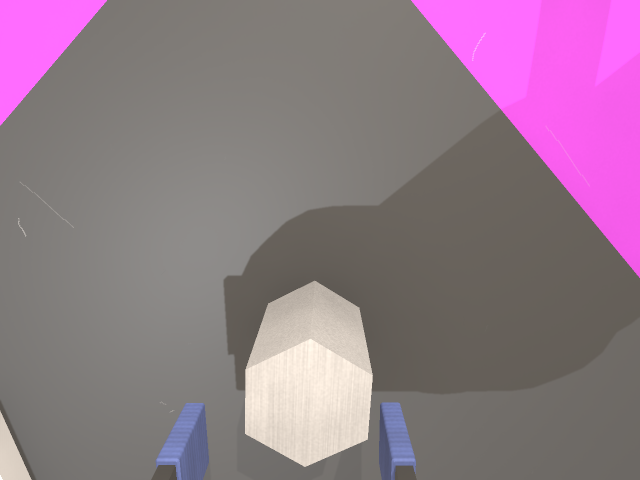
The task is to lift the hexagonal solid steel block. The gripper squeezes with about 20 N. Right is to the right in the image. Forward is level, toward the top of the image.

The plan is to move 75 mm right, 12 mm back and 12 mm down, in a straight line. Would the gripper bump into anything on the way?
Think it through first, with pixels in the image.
Path of the gripper's tip: (293, 432) to (529, 441)
Height above the table: 30 mm to 17 mm
After 21 mm, a finger hits the hexagonal solid steel block at (268, 446).
Answer: Yes.
